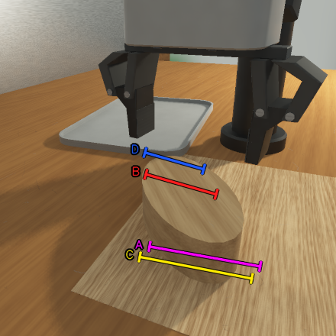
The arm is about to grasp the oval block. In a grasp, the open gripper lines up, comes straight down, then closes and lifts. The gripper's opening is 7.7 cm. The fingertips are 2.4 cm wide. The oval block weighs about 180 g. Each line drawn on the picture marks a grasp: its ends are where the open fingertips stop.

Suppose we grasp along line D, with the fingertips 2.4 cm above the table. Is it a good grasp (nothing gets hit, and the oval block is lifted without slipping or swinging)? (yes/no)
no
